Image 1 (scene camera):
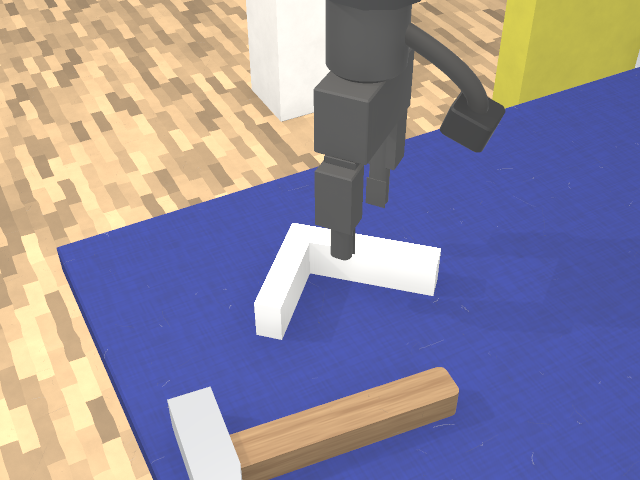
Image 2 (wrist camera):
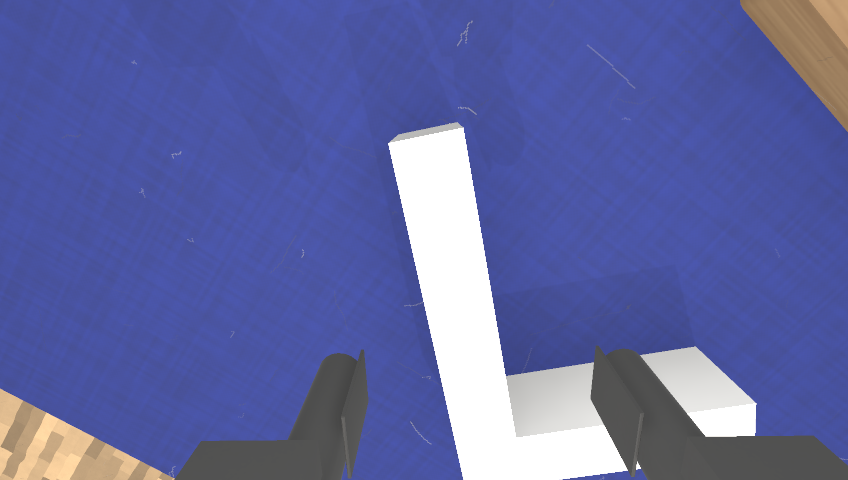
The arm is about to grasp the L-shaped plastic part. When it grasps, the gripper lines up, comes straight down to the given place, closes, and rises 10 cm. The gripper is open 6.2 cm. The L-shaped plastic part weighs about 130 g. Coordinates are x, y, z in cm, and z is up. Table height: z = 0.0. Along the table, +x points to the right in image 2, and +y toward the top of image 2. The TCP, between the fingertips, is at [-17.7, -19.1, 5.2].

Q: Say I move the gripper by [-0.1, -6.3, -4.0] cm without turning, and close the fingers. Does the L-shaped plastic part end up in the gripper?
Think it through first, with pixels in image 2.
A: Open fingertips: [386, 447] and [538, 446]
Their height above the table: 1.2 cm
Way in: a finger hits the L-shaped plastic part at [555, 473].
Answer: No.

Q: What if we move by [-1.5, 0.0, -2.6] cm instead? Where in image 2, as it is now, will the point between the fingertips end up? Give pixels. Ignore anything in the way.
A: [426, 326]

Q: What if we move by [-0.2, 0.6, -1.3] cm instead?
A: [468, 331]

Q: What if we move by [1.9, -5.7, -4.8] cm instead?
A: [508, 420]

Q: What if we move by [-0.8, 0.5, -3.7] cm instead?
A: [445, 297]

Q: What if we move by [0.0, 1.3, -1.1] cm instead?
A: [476, 312]

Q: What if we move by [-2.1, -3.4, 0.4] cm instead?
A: [404, 479]
